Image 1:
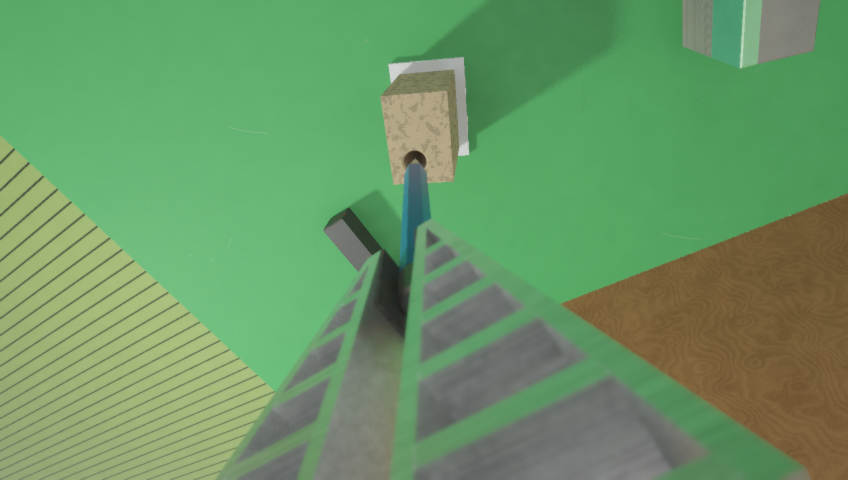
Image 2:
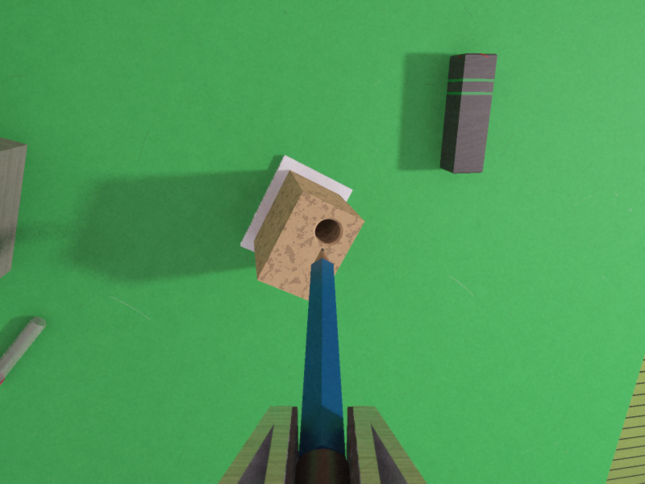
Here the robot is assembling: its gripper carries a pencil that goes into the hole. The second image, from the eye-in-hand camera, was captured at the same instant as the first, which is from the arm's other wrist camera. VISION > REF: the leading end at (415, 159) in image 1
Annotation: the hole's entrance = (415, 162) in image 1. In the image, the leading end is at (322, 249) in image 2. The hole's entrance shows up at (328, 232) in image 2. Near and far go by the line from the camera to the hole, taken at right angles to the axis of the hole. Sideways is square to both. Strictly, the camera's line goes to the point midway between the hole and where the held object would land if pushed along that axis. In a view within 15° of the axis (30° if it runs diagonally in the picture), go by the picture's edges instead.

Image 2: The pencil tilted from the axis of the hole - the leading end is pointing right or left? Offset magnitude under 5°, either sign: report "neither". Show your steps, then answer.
Leading end at (322, 249)
50 mm back along its center line: (322, 299)
If it were straight, that would be at (347, 297)
The difference has a component of 22.4 px left
At about 2.84 px/mm, that's 22.4 / 2.84 = 7.9 mm
Its rear end leans asin(7.9 / 50) = 9° that way, so its leading end points right
Answer: right
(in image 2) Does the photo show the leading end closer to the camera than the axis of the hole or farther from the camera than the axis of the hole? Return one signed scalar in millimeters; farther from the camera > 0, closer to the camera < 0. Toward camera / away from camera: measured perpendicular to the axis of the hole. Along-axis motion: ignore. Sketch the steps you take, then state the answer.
Image 2: leading end at (322, 249), hole at (328, 232)
Image 1: leading end at (415, 159), hole at (415, 162)
Let g be the gap along the axis, d the offset away from image 2's camera, and s the offset to the right in image 2
s ≈ -6.3 mm
In image 2 it looks 5.3 mm out along the axis: 0.36 g + 0.93 d + 0.04 s = 5.3
In image 1 it looks -1.3 mm out along the axis: 0.39 g - 0.12 d + 0.91 s = -1.3
Solving: g = 11.8 mm, d = 1.4 mm
Answer: +1.4
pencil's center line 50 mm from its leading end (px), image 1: (415, 191)
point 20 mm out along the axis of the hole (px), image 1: (409, 176)
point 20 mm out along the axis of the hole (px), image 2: (336, 246)
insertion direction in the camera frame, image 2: [-0.18, -0.33, 0.93]
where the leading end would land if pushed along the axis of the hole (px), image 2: (318, 240)
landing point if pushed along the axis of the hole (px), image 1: (418, 151)
